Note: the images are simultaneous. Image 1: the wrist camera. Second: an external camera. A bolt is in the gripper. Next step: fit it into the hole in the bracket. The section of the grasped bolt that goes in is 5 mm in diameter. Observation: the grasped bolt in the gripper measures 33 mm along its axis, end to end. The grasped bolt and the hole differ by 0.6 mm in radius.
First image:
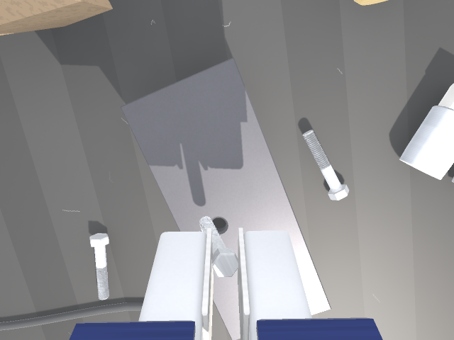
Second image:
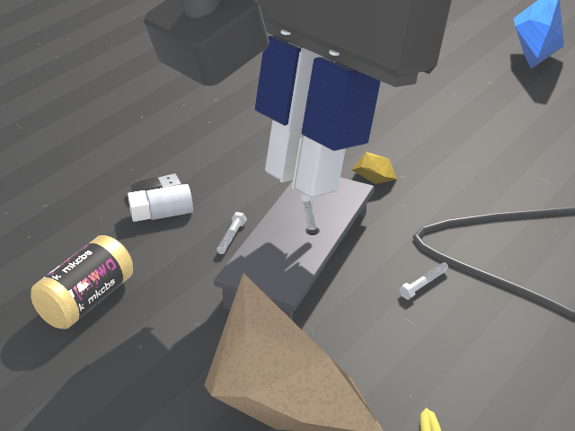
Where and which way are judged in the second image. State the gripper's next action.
Tilt the bolt's back end 11 degrees to the right and 13 degrees toward the viewer, pivoting on its leading end. Move the bolt 6.3 mm away from the viewer. Then slide it straight in.
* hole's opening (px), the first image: [218, 225]
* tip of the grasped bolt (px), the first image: [205, 222]
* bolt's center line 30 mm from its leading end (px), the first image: [224, 261]
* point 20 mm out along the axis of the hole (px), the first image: [215, 248]
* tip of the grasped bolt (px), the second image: [312, 228]
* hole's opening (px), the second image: [312, 230]
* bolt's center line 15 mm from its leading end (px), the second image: [307, 203]
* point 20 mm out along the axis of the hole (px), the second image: [312, 201]
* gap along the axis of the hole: 7.0 mm
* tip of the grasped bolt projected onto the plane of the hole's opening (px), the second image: [312, 238]
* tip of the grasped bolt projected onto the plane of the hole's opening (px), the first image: [207, 215]
